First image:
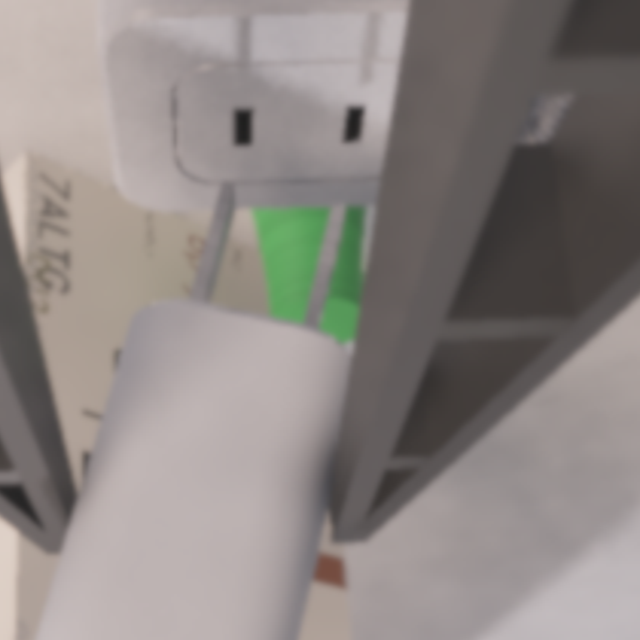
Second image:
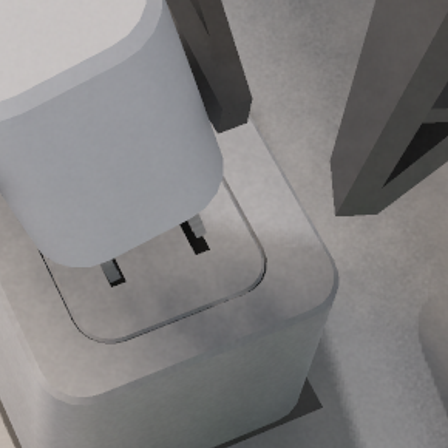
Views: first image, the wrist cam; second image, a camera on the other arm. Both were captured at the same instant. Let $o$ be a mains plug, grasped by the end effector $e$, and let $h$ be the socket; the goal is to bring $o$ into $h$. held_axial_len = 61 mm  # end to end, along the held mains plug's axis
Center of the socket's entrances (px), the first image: (298, 125)
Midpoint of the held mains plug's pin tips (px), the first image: (283, 207)
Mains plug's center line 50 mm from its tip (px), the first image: (176, 615)
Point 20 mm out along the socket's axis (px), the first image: (309, 280)
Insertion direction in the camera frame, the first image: [-0.04, -0.94, 0.33]
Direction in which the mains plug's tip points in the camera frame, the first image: [0.23, -0.91, 0.35]
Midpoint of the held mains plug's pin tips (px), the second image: (149, 239)
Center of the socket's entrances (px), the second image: (150, 247)
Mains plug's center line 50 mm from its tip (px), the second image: (58, 61)
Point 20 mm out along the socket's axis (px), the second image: (160, 174)
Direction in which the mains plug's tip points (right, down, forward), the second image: [0.20, 0.40, 0.89]
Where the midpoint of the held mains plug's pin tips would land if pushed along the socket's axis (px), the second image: (145, 270)
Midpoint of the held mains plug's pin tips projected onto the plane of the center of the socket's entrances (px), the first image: (279, 141)
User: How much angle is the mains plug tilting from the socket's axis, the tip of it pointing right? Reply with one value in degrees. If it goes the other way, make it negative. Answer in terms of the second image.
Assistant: 14
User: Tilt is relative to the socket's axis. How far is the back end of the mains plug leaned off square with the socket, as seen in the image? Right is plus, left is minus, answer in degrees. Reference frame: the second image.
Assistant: -14°
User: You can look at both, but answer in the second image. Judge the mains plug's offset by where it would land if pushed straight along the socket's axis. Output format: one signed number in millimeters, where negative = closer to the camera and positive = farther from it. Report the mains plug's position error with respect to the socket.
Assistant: -4
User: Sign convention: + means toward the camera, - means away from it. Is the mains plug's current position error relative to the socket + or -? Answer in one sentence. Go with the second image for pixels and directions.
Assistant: The error is +.
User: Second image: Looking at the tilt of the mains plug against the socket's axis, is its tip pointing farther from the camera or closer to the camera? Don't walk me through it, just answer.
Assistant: Farther
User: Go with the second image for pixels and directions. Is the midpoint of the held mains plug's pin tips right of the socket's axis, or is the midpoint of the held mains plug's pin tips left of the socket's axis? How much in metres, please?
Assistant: 0.000 m
